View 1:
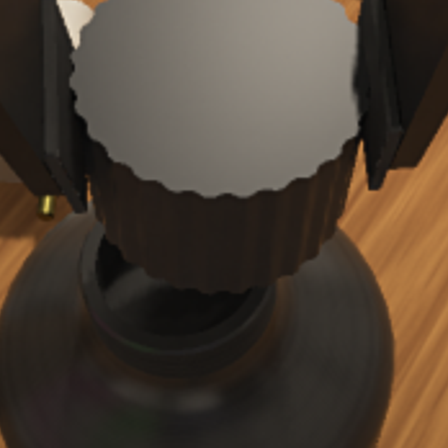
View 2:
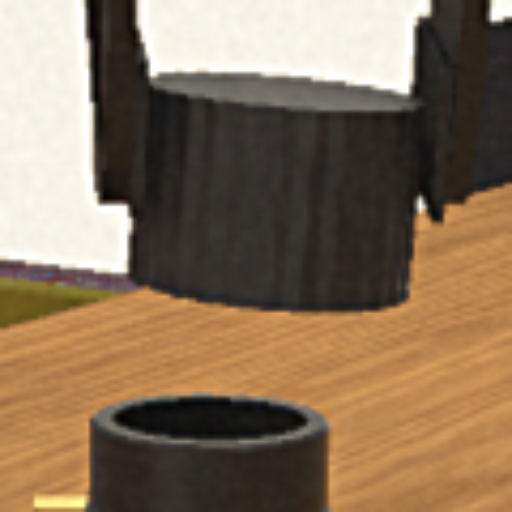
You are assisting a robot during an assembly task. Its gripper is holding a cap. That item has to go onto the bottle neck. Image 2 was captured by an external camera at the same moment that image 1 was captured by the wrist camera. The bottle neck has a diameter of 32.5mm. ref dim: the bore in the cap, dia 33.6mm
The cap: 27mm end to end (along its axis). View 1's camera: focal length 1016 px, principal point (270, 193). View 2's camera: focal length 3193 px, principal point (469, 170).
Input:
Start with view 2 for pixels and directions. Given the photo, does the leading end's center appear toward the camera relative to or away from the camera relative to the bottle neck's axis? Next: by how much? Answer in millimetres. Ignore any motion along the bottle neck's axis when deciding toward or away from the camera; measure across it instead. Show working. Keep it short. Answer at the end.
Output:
View 2: leading end at (267, 285), bottle neck at (210, 418)
View 1: leading end at (219, 177), bottle neck at (177, 260)
Let g be the gap along the axis, d the offset away from view 2's camera, and s the offset to the right in view 2
s ≈ 7.3 mm
In view 2 it looks 18.1 mm out along the axis: 0.97 g + 0.22 d = 18.1
In view 1 it looks 11.0 mm out along the axis: 0.46 g + 0.86 d - 0.22 s = 11.0
Solving: g = 17.5 mm, d = 5.3 mm
Final answer: away, 5.3 mm

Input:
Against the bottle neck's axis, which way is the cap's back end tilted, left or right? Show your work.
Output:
Leading end at (267, 285)
20 mm back along its center line: (280, 140)
If it were straight, that would be at (271, 140)
The difference has a component of 9.0 px right
At about 7.4 px/mm, that's 9.0 / 7.4 = 1.2 mm
Its back end leans asin(1.2 / 20) = 3° that way, so its leading end points left
Final answer: right

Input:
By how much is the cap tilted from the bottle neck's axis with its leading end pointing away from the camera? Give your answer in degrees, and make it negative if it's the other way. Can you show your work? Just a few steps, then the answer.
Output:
If it were straight, the cap would be seen about 79° from end-on
It's seen about 80° from end-on
Its back end leans 80 - 79 = 1° away from the camera, so its leading end points toward the camera
Final answer: -1
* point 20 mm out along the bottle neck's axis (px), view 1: (165, 198)
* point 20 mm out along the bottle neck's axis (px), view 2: (213, 272)
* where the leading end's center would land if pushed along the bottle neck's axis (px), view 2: (264, 410)
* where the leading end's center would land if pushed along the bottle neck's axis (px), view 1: (224, 232)
